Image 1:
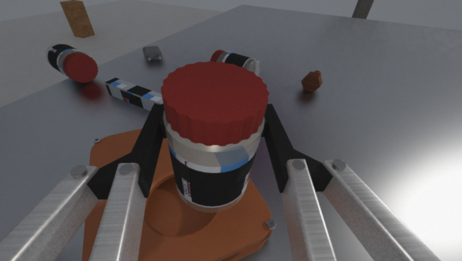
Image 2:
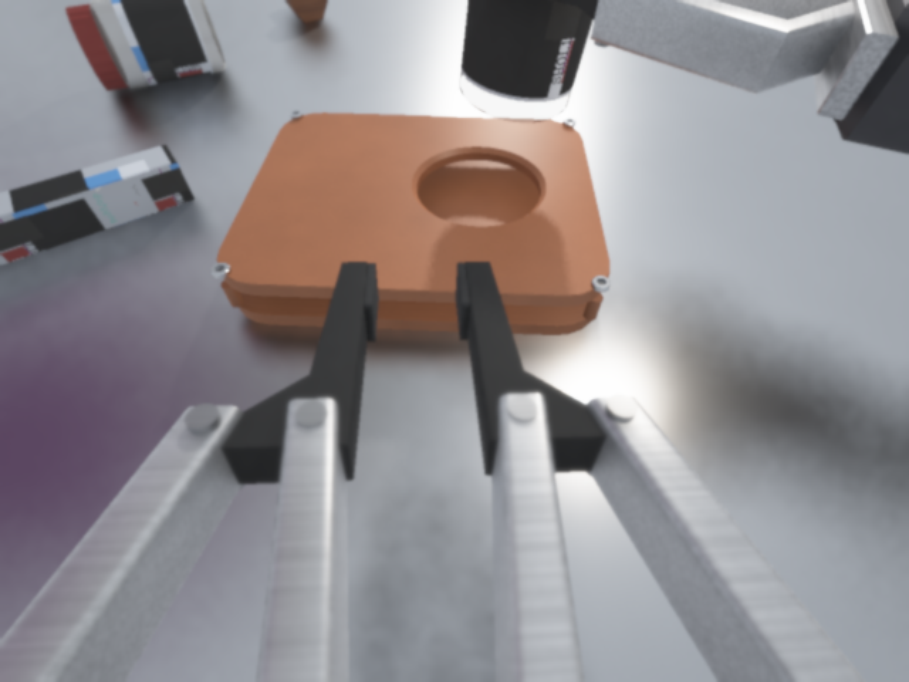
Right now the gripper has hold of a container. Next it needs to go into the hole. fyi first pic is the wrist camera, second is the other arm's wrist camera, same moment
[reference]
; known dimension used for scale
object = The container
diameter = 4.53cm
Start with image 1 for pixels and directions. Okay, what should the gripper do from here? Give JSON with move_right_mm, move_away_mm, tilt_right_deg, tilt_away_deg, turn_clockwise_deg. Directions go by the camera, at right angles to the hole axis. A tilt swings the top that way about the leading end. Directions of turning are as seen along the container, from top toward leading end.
{"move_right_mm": -22.0, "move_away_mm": 8.4, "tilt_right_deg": -2, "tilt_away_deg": 6, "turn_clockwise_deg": 0}
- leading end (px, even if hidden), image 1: (212, 180)
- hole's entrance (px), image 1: (182, 198)
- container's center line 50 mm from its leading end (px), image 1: (214, 124)
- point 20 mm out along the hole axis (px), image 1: (178, 182)
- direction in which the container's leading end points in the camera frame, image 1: [-0.09, 0.68, 0.73]
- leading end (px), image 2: (512, 96)
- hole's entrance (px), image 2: (478, 183)
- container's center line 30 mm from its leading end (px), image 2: (529, 12)
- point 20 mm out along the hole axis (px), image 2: (481, 139)
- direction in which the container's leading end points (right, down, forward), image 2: [-0.11, 0.61, 0.78]
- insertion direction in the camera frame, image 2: [0.00, 0.61, 0.79]
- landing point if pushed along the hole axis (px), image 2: (506, 157)
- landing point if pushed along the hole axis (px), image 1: (212, 202)
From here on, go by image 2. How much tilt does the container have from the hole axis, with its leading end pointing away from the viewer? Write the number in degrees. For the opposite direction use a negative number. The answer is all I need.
-1
